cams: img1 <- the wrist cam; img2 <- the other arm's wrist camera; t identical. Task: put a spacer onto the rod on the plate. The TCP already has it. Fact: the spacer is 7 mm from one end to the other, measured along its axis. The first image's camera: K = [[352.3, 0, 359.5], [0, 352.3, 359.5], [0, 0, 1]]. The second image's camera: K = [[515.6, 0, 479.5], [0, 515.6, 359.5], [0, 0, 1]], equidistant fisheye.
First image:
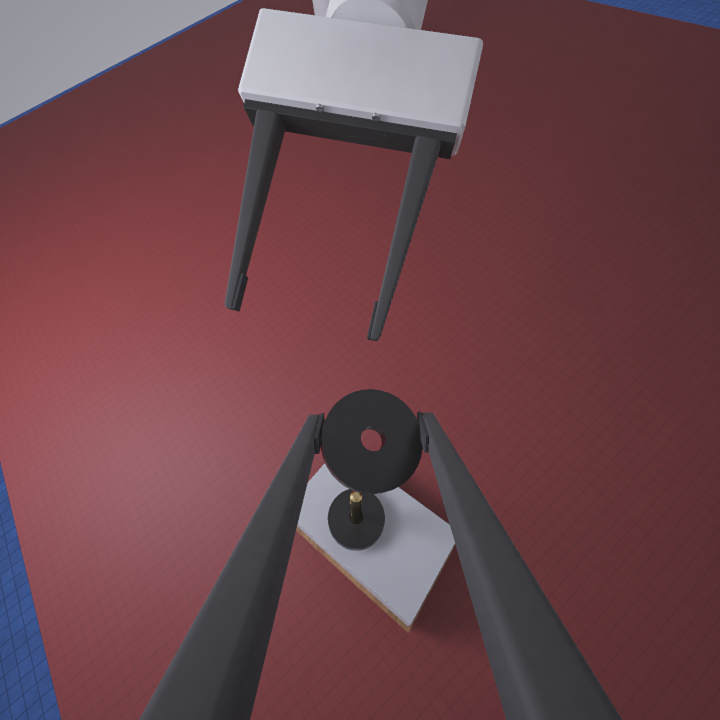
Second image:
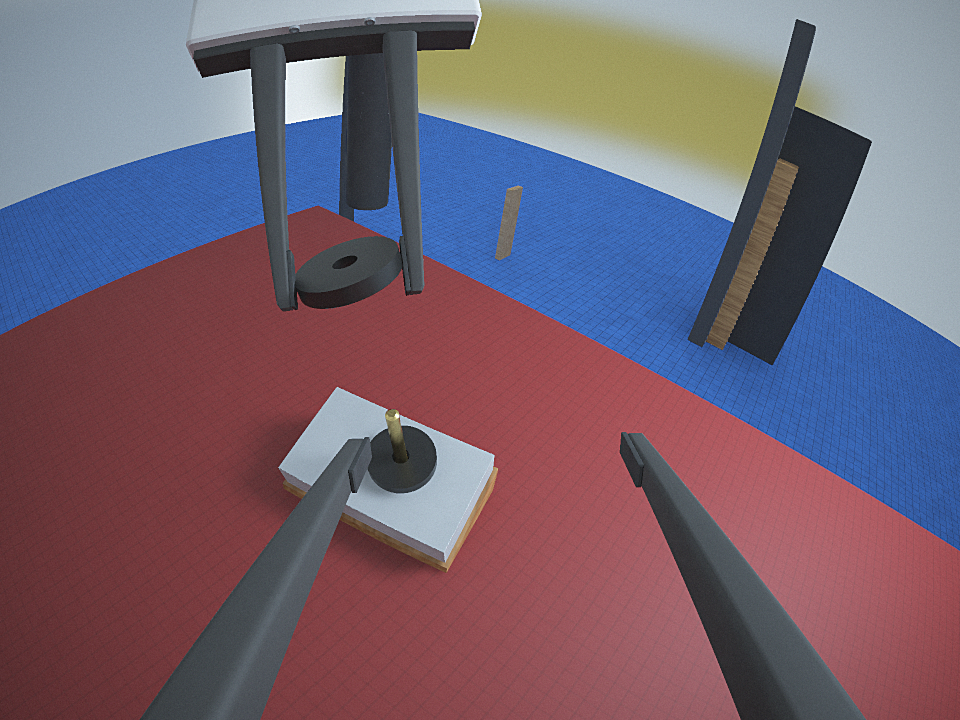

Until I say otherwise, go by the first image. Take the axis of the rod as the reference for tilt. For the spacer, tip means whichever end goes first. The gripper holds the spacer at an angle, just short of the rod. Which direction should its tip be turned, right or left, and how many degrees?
Right, 10 degrees
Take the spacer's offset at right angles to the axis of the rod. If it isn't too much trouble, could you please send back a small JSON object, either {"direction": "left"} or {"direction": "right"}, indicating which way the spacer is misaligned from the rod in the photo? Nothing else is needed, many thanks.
{"direction": "right"}
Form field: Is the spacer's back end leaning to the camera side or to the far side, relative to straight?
The back end leans 16° to the camera side.
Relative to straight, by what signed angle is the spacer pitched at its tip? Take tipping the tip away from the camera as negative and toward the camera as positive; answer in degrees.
-16°
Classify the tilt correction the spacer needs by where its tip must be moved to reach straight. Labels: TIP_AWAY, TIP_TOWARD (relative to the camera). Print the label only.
TIP_TOWARD
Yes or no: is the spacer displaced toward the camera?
Yes
